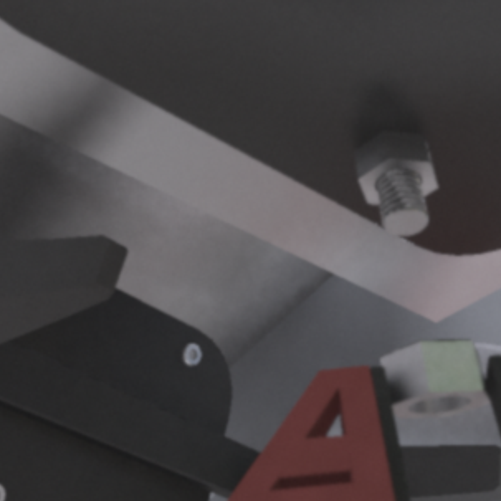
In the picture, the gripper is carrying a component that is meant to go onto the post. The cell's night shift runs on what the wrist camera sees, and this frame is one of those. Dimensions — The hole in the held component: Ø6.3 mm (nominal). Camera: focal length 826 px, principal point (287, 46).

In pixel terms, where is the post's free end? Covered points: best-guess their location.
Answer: (405, 223)

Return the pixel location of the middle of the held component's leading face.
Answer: (430, 353)

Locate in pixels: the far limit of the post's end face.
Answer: (408, 236)

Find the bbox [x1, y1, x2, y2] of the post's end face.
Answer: [383, 209, 428, 236]

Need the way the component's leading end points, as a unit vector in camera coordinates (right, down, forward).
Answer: [-0.09, -0.79, 0.61]

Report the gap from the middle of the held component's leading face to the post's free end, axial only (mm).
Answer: 20.0 mm

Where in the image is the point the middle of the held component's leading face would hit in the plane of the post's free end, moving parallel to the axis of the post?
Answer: (401, 198)

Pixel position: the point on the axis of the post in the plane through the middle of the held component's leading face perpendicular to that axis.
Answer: (434, 376)

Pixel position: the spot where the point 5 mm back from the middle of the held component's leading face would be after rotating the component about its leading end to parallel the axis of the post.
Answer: (438, 401)

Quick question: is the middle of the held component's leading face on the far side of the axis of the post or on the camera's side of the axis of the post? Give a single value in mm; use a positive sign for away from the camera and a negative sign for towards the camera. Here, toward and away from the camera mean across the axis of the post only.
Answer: -5.4

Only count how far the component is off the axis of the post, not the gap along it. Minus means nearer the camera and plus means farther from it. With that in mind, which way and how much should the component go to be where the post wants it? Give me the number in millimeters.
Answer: +5.4 mm

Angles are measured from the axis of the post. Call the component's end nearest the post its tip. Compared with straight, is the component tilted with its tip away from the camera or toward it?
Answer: It's tilted with its tip toward the camera.

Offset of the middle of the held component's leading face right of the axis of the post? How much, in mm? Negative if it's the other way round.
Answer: 0.0
